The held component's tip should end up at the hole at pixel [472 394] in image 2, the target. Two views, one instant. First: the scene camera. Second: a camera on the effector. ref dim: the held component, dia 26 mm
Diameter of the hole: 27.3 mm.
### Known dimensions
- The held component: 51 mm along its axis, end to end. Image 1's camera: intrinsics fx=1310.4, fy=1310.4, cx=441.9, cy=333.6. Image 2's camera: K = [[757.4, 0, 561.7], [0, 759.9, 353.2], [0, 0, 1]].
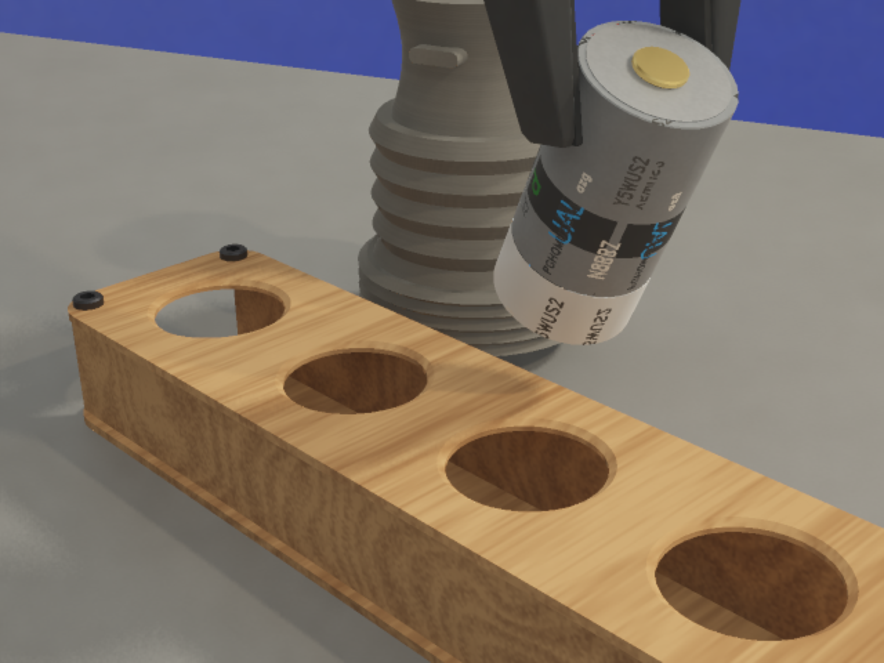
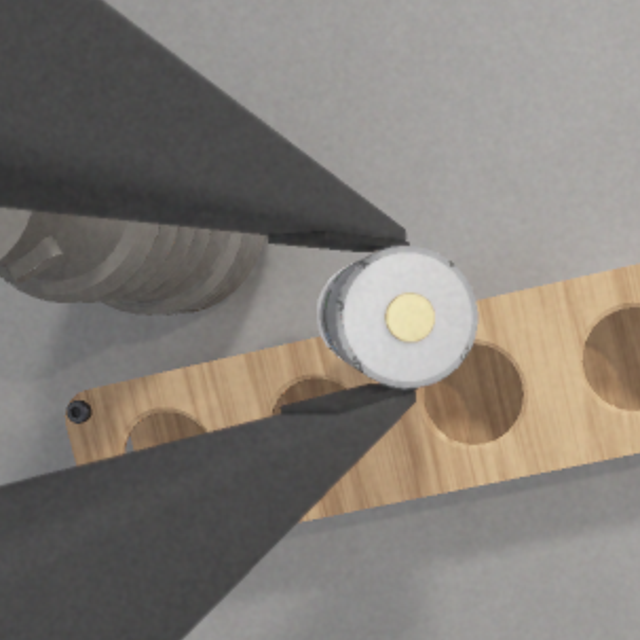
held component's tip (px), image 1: (562, 291)
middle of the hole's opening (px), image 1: (526, 461)
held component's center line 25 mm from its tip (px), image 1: (606, 190)
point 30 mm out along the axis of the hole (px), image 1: (529, 297)
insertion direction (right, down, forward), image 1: [0.01, 0.90, 0.43]
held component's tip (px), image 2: (372, 314)
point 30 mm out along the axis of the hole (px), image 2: (446, 412)
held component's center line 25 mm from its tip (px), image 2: (388, 316)
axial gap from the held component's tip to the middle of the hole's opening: 18 mm
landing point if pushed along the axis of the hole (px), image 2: (394, 313)
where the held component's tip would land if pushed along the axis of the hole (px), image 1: (559, 379)

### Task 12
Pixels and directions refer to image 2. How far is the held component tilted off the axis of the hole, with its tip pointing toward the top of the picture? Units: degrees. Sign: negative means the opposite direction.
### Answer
-1

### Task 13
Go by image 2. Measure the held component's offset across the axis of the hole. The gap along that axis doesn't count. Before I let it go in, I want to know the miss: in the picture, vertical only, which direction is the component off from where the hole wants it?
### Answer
Up

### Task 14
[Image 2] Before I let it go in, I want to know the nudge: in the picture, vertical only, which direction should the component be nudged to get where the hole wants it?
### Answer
Down

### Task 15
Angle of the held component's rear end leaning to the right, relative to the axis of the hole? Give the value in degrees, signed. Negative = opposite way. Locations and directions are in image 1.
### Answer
16

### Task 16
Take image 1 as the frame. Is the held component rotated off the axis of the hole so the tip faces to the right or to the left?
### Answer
left
